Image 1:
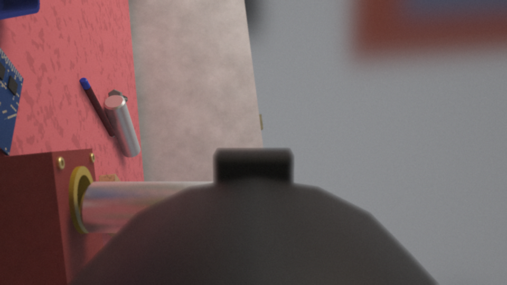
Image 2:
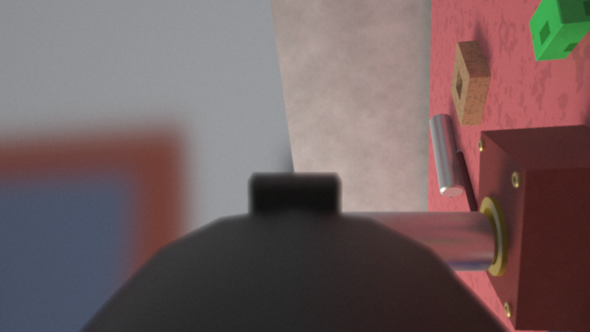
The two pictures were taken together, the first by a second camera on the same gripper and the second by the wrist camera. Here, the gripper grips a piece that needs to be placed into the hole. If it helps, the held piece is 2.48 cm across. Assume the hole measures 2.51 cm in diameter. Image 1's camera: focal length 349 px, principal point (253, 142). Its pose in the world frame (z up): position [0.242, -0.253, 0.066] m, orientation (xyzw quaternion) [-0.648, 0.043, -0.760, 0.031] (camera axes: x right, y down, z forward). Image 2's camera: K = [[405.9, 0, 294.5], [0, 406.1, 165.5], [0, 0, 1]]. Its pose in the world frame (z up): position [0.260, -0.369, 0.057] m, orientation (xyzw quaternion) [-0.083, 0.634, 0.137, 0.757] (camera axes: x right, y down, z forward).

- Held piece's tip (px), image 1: (90, 206)
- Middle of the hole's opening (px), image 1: (85, 199)
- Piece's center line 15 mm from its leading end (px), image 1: (121, 206)
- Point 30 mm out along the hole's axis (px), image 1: (146, 191)
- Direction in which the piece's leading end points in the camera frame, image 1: [-1.00, 0.00, 0.00]
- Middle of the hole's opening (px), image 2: (489, 235)
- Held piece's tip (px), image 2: (484, 241)
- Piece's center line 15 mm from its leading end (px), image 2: (448, 241)
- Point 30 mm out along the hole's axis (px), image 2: (419, 237)
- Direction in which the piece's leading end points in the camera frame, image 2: [1.00, 0.00, 0.00]
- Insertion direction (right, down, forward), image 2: [0.98, -0.05, -0.18]
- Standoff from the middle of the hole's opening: 4.7 mm
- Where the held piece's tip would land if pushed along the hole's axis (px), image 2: (496, 240)
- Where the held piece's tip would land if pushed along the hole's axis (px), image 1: (80, 208)
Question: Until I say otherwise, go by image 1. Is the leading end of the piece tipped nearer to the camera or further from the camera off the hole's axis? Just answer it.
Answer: Further
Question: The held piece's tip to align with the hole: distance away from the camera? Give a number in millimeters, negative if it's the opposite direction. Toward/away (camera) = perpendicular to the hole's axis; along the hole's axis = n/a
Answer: +9.3
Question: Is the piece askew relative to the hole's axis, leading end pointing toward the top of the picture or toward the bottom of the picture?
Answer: Up
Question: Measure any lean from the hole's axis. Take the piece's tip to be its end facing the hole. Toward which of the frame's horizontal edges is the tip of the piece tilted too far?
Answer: Toward the top edge
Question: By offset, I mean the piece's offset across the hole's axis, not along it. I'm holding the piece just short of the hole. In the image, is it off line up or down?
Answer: down
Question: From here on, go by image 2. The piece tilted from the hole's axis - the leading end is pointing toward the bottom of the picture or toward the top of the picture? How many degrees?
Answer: 1 deg down
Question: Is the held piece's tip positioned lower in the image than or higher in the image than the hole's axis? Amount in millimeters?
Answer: 2.2 mm lower
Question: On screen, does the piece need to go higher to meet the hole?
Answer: Yes
